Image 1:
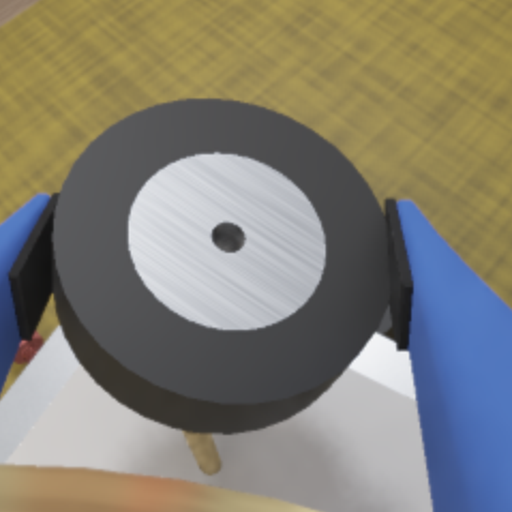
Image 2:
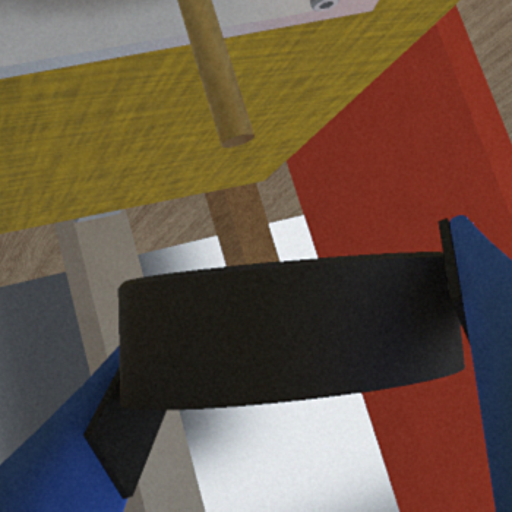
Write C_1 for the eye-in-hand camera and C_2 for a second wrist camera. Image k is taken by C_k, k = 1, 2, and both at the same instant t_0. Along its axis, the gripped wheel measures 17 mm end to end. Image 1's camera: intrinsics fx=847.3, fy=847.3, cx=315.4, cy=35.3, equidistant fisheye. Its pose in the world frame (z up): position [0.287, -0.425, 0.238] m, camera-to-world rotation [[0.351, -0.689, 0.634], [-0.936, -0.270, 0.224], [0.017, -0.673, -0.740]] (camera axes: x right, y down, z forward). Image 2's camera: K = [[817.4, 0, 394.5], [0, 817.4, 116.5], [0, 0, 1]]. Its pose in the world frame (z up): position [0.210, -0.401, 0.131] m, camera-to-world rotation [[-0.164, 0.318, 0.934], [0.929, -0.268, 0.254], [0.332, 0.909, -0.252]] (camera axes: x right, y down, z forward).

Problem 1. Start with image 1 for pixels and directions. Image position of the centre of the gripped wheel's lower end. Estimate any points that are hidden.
(209, 285)
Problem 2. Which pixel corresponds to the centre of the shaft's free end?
(192, 420)
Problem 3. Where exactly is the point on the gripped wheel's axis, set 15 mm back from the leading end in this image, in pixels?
(226, 242)
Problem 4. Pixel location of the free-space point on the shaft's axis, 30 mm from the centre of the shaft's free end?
(167, 359)
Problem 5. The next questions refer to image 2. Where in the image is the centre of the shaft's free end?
(238, 140)
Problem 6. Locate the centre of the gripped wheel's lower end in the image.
(290, 268)
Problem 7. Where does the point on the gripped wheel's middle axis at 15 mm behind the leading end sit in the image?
(296, 370)
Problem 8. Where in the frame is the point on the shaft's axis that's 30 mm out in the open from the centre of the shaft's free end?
(305, 357)
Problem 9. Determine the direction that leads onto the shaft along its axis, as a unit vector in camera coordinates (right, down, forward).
[-0.33, -0.91, 0.25]
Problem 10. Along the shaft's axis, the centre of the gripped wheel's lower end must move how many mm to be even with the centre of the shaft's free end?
16.5 mm
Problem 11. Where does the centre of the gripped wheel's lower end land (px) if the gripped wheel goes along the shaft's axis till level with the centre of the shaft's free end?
(259, 168)
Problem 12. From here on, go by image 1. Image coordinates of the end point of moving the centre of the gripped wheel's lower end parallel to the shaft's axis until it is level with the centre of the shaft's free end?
(218, 325)
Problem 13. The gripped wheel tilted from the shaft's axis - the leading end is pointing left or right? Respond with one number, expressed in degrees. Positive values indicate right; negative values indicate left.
-14
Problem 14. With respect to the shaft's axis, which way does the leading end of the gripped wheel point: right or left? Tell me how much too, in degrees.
Left, 14°
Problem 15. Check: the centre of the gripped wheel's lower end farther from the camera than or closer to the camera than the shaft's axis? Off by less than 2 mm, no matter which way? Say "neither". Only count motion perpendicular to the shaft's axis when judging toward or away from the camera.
Farther
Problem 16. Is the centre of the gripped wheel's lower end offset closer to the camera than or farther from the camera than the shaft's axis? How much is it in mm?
Farther, 15.9 mm
